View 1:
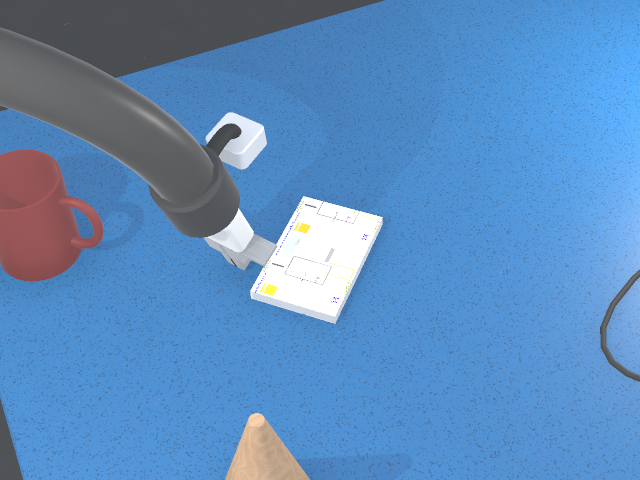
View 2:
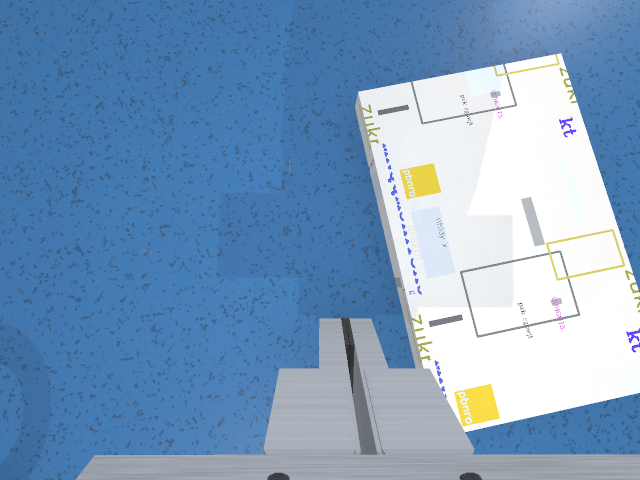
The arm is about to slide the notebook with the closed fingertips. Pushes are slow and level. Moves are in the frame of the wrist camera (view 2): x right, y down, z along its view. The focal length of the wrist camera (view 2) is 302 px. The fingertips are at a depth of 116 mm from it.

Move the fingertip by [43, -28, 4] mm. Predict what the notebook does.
It slides along with almost no turn.

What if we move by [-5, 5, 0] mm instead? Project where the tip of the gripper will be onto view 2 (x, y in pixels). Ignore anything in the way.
[332, 354]

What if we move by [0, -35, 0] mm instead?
[344, 250]

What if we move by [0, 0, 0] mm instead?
[345, 341]
